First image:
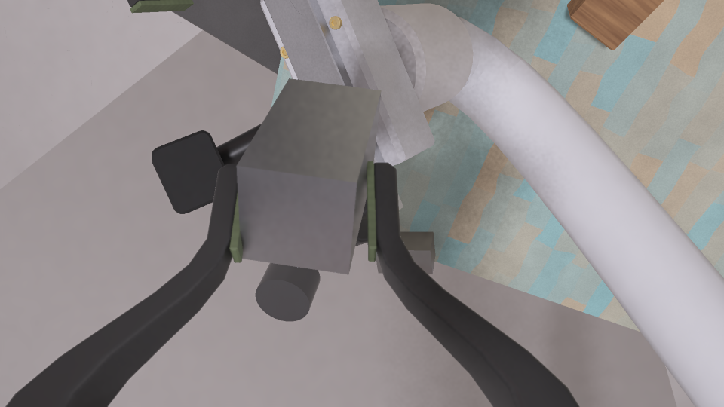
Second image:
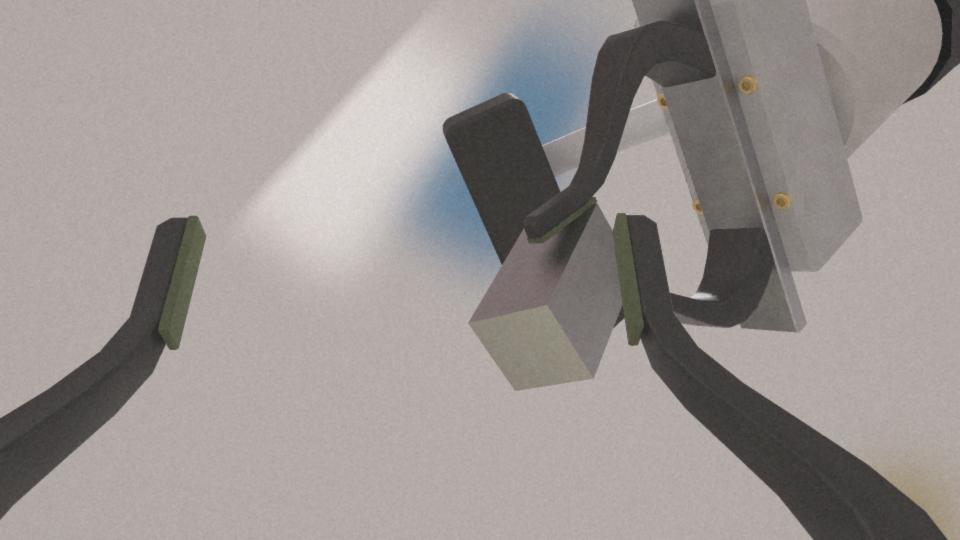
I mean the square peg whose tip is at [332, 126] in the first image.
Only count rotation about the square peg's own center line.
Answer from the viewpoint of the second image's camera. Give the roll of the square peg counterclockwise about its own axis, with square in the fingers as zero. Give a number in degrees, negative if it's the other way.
4.5

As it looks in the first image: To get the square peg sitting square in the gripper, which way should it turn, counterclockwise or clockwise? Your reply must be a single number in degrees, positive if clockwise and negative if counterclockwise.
-4.5
